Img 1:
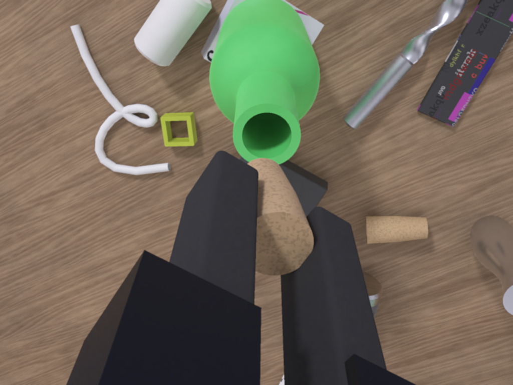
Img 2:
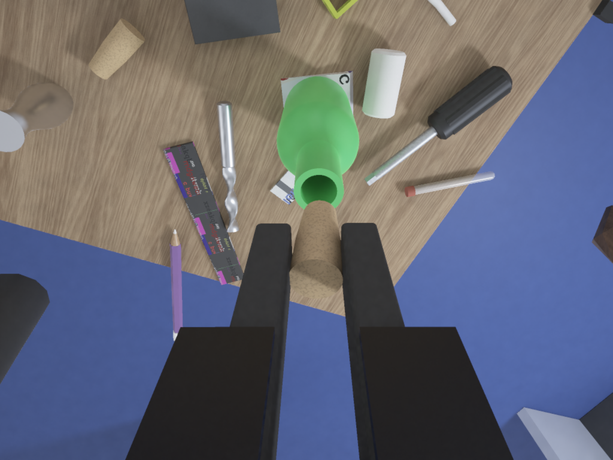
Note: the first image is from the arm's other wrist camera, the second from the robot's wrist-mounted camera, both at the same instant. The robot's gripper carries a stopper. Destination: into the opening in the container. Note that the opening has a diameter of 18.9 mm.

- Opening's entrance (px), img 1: (266, 136)
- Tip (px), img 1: (261, 178)
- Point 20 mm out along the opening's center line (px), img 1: (267, 158)
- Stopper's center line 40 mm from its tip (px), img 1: (276, 242)
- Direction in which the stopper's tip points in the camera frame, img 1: [-0.09, -0.45, 0.89]
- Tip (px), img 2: (319, 214)
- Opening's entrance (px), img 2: (318, 191)
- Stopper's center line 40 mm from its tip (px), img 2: (315, 277)
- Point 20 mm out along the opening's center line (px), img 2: (319, 210)
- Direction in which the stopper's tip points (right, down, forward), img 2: [0.07, -0.60, 0.80]
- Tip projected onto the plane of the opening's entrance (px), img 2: (319, 185)
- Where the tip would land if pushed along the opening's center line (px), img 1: (261, 142)
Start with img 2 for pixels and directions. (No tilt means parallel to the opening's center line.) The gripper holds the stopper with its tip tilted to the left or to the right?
The tip is tilted to the right.
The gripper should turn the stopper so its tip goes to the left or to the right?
So the tip goes to the left.
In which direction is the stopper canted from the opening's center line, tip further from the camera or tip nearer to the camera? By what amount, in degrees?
Nearer, 5°
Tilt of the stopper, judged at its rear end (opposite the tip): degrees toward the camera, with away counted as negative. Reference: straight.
-5°
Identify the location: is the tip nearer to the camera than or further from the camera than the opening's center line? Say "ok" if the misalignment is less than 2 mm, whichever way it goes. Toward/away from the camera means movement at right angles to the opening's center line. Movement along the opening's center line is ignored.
Nearer
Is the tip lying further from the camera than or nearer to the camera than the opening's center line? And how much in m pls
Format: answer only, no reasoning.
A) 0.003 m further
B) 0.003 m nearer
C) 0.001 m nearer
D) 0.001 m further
B
